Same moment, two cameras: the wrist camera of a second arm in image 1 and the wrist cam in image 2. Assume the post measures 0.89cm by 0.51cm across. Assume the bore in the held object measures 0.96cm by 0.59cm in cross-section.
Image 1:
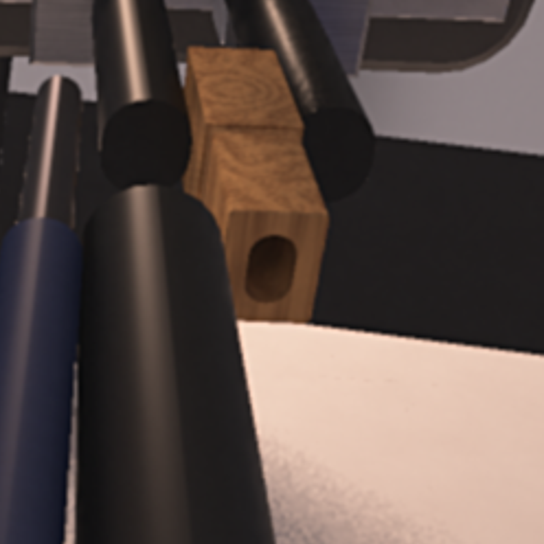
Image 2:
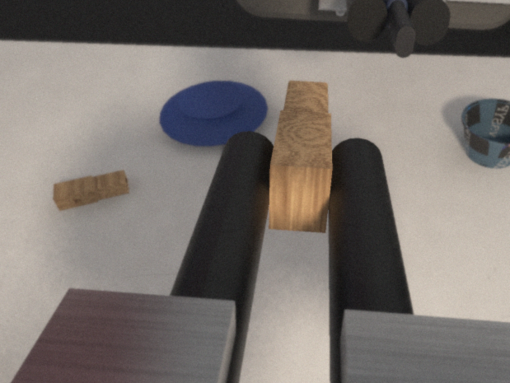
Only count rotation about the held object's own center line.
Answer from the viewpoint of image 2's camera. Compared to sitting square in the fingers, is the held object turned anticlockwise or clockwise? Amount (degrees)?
0 deg
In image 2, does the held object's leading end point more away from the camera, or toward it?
Away
